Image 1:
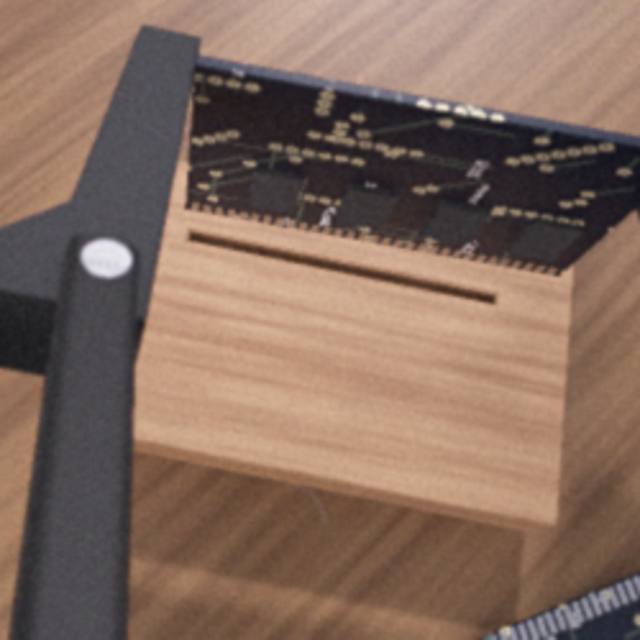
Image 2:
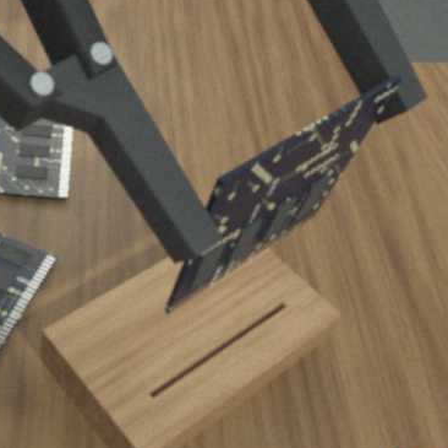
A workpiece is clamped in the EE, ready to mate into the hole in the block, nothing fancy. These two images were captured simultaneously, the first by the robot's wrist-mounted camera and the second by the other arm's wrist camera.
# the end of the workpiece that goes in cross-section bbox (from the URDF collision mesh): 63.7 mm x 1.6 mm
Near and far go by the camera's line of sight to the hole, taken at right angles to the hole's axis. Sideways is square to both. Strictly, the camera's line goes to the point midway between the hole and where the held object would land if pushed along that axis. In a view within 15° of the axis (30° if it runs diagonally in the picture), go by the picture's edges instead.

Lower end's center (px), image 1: (373, 239)
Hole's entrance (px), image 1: (343, 267)
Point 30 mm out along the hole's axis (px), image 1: (367, 225)
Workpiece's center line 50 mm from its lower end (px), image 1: (441, 116)
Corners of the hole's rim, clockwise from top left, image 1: (193, 230), (493, 293), (492, 303), (191, 240)
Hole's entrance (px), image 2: (221, 346)
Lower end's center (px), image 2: (244, 260)
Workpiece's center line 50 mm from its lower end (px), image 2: (312, 133)
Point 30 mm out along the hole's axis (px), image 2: (246, 297)
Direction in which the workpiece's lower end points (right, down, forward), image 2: [-0.09, 0.56, 0.82]
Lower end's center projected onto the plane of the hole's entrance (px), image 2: (209, 334)
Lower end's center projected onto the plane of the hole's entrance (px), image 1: (338, 296)
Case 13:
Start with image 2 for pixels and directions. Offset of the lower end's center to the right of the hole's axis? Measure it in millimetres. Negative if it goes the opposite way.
-5.4
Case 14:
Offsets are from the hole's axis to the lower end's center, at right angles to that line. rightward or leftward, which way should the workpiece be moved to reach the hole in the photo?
rightward
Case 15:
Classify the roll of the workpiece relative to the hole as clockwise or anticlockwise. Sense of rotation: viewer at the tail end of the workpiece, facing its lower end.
Anticlockwise
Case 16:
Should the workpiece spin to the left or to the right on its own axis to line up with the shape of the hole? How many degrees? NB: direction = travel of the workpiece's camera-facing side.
Left, 2 degrees
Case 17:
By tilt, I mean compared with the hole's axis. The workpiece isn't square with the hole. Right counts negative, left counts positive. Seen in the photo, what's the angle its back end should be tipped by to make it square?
2°
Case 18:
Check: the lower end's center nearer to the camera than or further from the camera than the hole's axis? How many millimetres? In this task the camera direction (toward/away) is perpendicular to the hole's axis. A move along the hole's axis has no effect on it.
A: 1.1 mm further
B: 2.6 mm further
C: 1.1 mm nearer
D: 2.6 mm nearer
B
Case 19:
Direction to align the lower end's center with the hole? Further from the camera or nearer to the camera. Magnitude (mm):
Nearer, 2.6 mm
